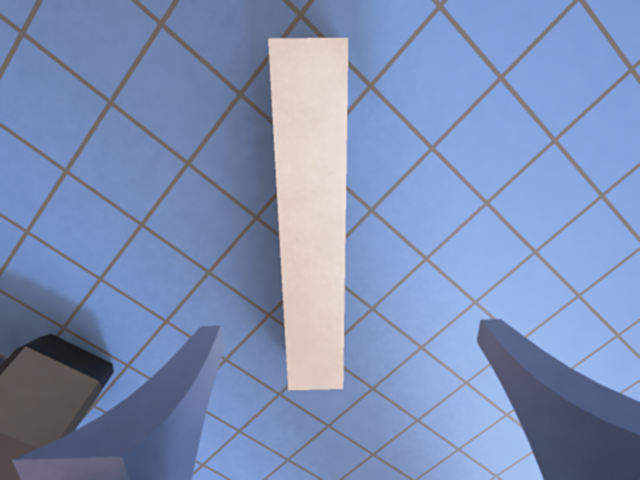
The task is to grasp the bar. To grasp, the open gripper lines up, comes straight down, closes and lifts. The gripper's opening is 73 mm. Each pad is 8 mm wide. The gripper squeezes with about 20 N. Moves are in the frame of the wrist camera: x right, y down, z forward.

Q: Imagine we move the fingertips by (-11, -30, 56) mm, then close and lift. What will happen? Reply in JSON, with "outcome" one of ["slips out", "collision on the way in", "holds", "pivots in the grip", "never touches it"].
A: {"outcome": "holds"}

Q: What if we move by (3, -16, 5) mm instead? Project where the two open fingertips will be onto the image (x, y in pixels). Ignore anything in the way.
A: (236, 279) and (479, 273)
